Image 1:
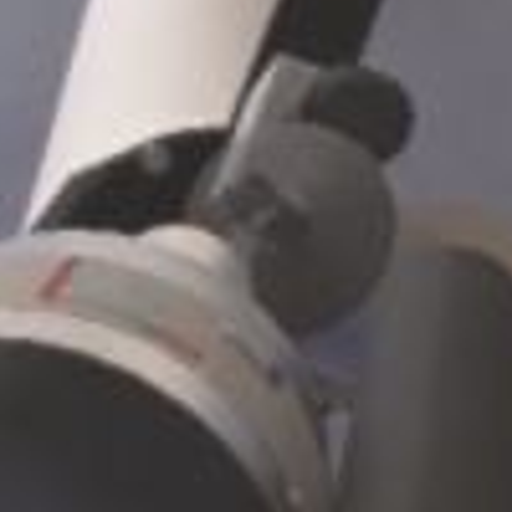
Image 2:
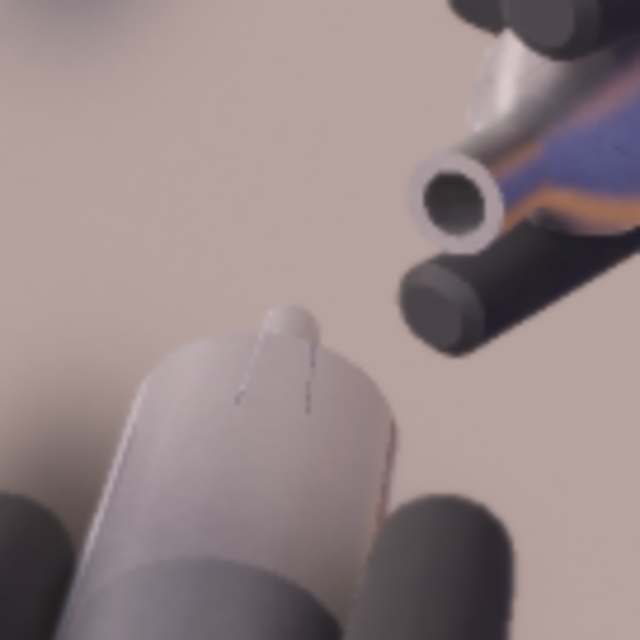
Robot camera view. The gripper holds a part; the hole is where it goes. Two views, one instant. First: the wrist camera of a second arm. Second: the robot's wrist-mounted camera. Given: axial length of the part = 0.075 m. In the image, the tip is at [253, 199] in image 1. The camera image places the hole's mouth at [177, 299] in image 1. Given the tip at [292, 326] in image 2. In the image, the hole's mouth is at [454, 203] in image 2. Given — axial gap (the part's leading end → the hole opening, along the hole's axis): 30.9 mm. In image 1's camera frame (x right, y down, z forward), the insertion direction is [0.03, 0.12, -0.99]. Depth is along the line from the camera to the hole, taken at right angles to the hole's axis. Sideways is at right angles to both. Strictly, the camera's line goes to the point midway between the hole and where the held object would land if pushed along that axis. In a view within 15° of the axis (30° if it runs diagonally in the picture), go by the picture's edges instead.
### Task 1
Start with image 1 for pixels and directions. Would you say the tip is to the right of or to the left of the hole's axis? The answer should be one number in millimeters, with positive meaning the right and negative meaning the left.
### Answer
1.6

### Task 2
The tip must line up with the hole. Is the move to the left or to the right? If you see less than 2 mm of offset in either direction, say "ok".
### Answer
ok

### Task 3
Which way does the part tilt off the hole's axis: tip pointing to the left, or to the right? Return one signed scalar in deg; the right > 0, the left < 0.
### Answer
-18.6

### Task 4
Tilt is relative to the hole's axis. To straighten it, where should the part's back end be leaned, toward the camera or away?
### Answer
It should be leaned toward the camera.

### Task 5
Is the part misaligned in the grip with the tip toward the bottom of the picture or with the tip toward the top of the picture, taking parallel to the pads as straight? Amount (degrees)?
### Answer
0.0°
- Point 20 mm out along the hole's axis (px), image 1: [218, 226]
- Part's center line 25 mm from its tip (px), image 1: [313, 249]
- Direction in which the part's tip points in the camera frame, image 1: [-0.10, -0.33, -0.94]
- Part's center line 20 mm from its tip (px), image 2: [253, 487]
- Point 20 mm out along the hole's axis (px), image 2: [355, 268]
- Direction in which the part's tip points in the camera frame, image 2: [-0.02, -0.57, 0.82]
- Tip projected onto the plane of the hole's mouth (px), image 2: [454, 218]
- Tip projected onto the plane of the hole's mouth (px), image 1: [198, 306]
